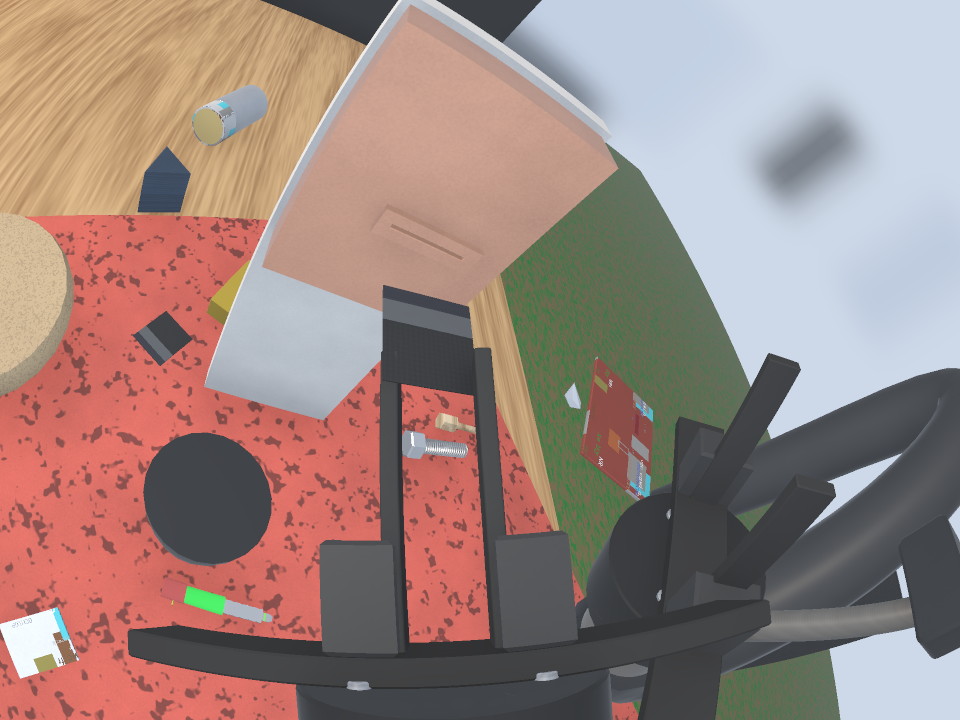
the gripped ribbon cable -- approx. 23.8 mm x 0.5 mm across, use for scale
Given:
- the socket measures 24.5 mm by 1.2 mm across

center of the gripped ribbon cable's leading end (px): [427, 296]
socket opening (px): [428, 243]
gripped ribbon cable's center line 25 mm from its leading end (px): [432, 385]
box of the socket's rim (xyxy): [390, 224, 464, 260]
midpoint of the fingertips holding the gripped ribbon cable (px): [436, 358]
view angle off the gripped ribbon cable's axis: 52 deg
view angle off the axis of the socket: 42 deg
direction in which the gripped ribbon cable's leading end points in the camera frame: [-0.11, -0.86, 0.50]
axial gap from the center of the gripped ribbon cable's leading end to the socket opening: 23 mm
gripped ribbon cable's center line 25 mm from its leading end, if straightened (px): [428, 382]
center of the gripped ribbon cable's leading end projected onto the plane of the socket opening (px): [427, 235]
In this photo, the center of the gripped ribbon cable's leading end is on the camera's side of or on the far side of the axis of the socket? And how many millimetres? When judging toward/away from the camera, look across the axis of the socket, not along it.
camera's side, 3 mm
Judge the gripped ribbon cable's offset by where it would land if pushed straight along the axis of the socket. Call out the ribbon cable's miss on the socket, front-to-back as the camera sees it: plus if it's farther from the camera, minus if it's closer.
-3 mm
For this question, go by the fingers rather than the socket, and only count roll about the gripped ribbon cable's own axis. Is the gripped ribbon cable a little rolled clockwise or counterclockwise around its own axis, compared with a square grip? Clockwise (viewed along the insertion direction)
clockwise
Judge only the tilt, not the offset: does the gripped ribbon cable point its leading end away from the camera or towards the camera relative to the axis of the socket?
towards
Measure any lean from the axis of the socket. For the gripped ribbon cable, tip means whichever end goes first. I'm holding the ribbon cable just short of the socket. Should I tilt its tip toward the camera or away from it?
Away from the camera.
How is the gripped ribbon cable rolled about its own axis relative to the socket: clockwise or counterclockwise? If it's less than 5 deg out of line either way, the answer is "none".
counterclockwise
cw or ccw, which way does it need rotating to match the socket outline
cw
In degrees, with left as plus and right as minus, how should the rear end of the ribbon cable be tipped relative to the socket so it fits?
+2°
